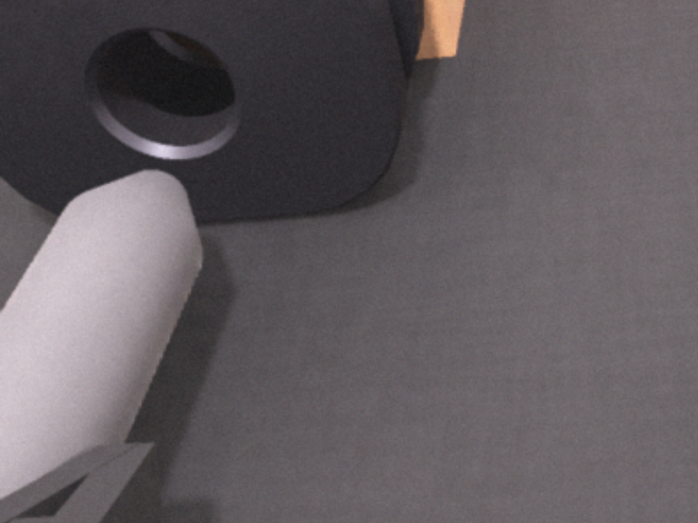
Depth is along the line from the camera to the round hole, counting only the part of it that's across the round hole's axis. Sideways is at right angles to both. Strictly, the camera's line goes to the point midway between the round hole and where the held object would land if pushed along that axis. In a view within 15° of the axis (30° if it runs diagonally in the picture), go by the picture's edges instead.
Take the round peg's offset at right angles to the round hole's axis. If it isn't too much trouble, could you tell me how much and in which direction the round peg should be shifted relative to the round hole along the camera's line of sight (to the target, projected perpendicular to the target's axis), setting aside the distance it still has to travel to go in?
5 mm toward the camera
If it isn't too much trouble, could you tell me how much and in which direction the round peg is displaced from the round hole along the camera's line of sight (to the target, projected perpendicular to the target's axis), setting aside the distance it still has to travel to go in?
5 mm away from the camera
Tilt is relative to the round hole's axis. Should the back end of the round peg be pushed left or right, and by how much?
Right, 1.7°
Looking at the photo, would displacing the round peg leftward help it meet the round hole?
Yes
